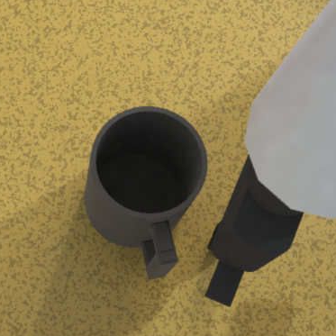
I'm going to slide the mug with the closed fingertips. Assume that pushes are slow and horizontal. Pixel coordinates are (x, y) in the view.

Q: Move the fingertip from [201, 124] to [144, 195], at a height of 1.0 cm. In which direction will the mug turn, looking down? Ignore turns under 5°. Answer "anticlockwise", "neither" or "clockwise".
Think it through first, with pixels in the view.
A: In the view, it goes mostly down.
The center of mass is at [141, 192]. Projected to the push's height, it's at [136, 204].
The push's line passes through the center of mass.
Pushing down, through the center of mass, slides it with almost no turn.
Answer: neither
